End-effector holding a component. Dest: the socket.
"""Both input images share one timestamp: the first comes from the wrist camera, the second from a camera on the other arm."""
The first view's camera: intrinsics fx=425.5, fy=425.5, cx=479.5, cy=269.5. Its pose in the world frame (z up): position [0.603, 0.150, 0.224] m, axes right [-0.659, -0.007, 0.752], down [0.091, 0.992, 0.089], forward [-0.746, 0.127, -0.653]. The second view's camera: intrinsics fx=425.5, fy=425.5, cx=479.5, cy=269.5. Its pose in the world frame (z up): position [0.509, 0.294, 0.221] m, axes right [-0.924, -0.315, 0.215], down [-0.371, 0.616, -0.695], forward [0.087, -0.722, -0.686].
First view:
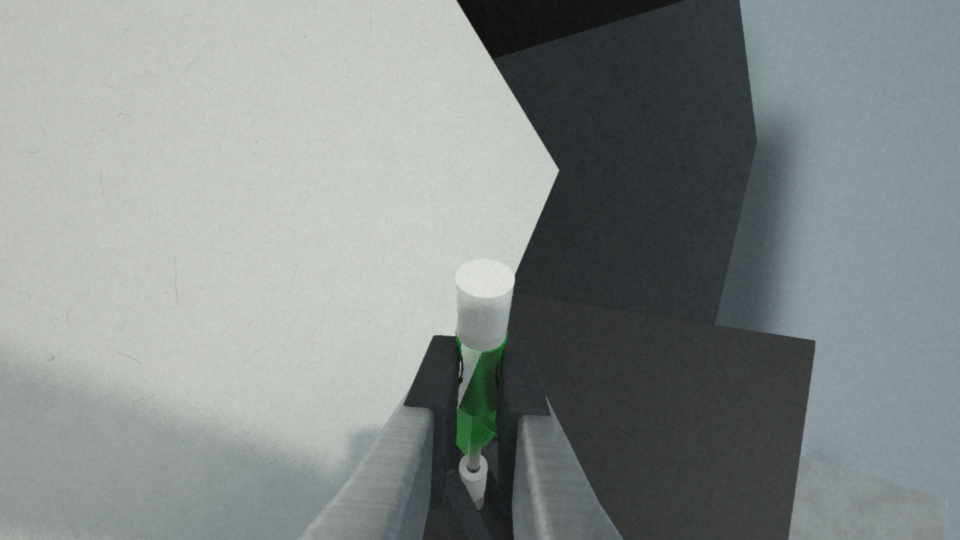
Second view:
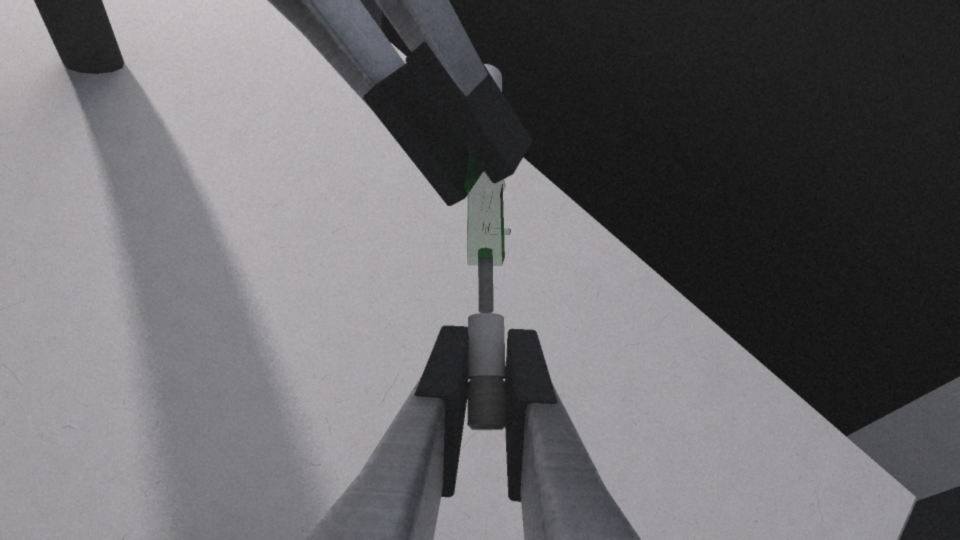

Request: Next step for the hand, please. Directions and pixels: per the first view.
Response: It's lined up and straight, so push it straight in.
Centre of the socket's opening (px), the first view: [473, 466]
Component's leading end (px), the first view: [473, 463]
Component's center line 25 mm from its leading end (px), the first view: [476, 419]
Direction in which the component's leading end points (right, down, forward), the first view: [-0.04, 0.77, 0.64]
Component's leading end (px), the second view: [486, 311]
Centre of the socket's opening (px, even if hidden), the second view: [485, 318]
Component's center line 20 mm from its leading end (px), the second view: [485, 237]
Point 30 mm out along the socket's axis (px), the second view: [484, 209]
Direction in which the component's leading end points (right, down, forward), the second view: [0.00, 0.92, -0.38]
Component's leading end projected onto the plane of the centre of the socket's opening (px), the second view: [486, 317]
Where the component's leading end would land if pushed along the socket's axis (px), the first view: [473, 466]
